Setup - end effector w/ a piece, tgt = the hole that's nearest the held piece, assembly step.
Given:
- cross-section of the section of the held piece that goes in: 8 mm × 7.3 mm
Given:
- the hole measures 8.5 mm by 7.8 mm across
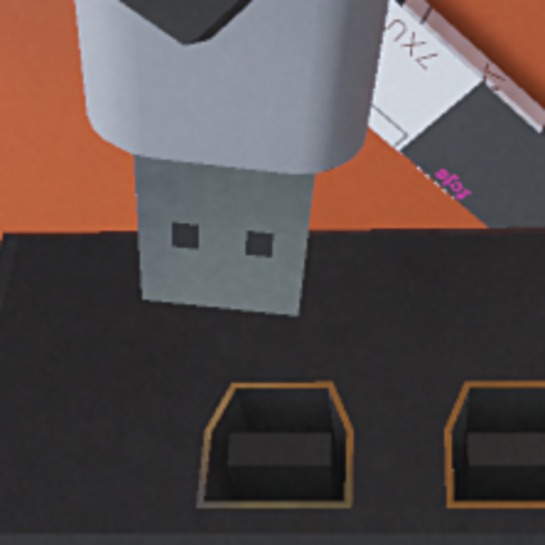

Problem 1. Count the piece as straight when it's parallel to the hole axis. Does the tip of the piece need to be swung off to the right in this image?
Yes.

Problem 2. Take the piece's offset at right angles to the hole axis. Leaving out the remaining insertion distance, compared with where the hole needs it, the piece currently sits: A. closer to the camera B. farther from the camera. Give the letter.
B
